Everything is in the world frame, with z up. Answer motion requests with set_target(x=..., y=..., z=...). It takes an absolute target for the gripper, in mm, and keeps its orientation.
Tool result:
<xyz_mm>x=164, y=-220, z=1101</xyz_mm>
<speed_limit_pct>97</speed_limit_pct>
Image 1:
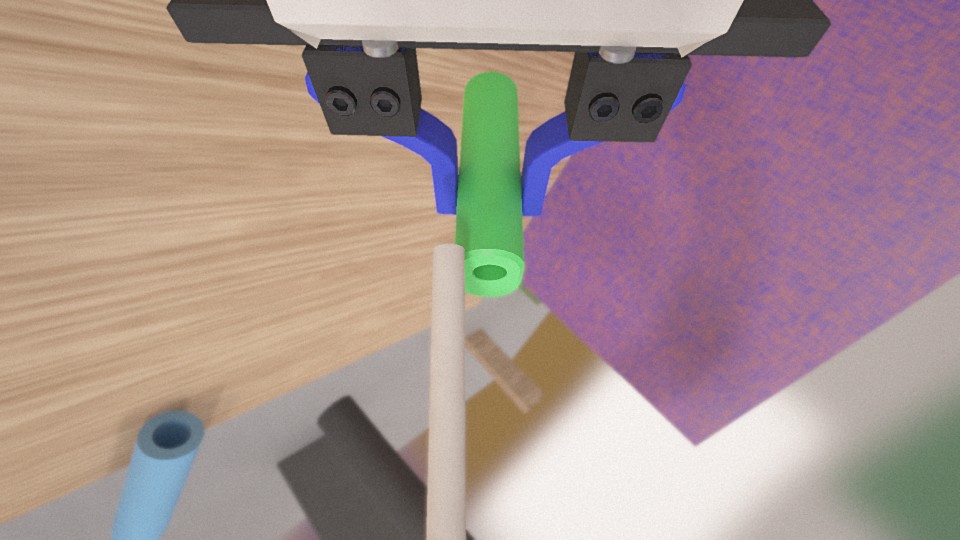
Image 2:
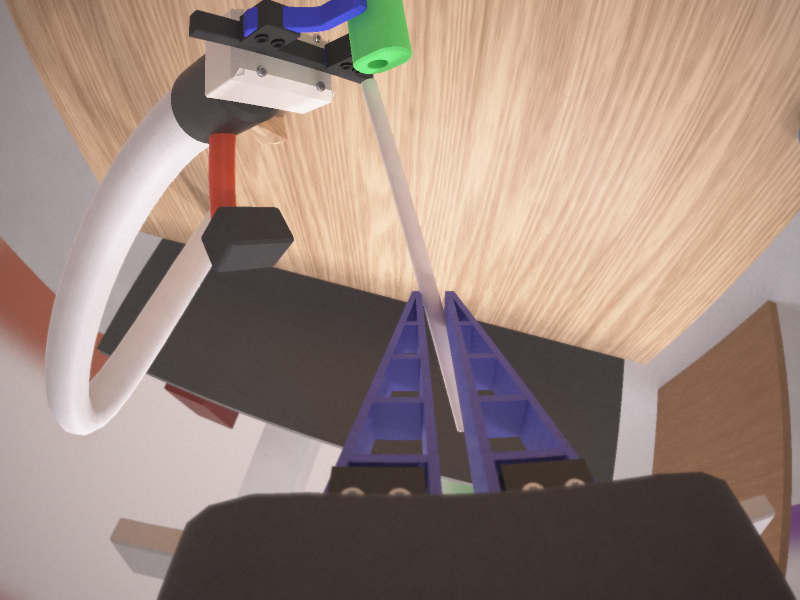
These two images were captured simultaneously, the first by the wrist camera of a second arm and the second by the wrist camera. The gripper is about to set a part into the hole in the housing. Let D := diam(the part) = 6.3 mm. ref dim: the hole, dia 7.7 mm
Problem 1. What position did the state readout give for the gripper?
x=164, y=-220, z=1101
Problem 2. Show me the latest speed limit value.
97%
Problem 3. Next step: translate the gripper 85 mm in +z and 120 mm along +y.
set_target(x=164, y=-100, z=1186)
